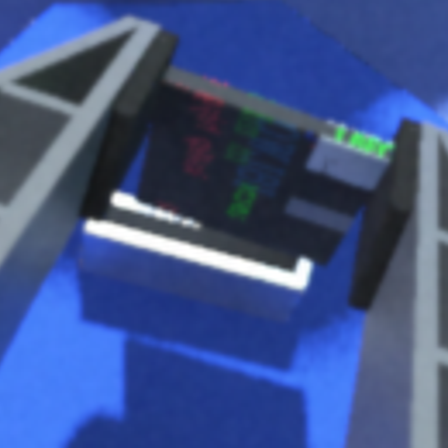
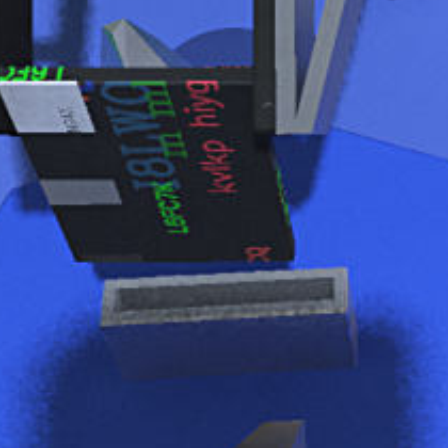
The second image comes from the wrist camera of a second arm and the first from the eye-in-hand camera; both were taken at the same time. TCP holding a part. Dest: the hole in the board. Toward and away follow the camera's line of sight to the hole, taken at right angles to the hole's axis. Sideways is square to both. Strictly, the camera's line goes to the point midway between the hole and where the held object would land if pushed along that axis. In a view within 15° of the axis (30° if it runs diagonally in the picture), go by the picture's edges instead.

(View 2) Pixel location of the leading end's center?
(186, 254)
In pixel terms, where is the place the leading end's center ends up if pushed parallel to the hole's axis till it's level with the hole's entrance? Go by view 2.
(198, 289)
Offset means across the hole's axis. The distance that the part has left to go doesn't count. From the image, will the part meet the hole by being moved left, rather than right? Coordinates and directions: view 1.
Yes
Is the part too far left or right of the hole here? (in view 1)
right
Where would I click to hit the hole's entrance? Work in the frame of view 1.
(203, 239)
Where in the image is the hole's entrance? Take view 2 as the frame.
(224, 294)
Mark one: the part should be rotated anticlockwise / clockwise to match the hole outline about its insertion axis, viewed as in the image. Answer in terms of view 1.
anticlockwise
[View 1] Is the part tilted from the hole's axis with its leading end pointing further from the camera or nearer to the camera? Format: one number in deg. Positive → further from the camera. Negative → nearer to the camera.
0
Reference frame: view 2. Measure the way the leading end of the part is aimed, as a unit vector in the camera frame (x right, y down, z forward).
[-0.03, 0.60, 0.80]
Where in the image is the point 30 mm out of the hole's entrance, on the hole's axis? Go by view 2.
(177, 139)
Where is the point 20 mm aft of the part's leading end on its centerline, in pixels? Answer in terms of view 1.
(260, 161)
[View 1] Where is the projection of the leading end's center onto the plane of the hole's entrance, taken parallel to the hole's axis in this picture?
(225, 250)
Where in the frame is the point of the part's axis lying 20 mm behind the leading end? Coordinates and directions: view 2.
(152, 149)
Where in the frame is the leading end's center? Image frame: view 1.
(234, 228)
